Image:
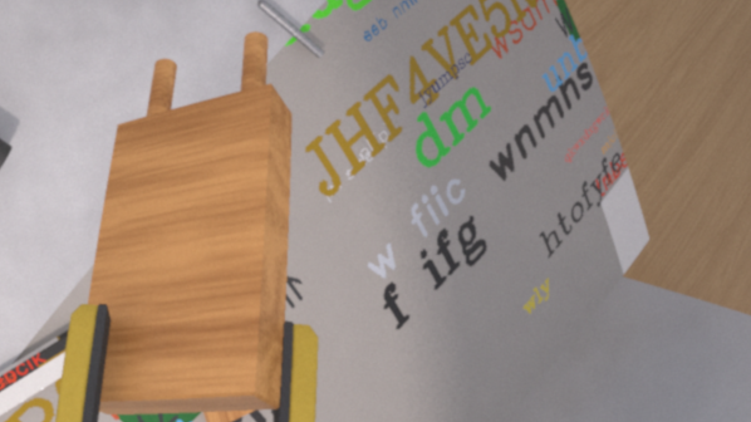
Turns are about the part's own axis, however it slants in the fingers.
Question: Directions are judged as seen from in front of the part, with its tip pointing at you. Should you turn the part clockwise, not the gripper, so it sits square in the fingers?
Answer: No
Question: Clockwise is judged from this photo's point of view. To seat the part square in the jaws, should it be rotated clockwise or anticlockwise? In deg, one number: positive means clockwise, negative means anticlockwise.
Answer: +31
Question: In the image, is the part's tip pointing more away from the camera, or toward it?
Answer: Away
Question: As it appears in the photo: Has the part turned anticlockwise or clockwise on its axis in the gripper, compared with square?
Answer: Anticlockwise
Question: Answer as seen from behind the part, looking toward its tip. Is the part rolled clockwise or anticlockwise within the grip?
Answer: Anticlockwise
